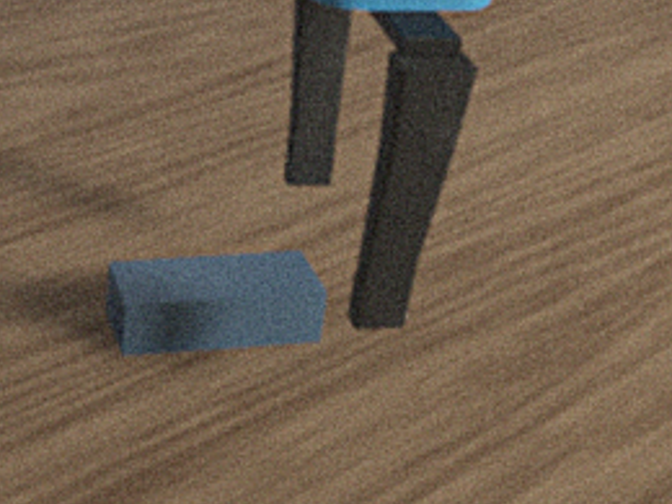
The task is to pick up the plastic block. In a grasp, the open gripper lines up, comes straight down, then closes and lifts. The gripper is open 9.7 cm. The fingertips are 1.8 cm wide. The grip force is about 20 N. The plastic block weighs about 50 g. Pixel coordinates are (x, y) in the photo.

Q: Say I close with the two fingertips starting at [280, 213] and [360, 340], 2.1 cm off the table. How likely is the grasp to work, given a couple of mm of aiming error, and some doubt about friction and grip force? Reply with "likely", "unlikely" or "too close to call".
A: too close to call
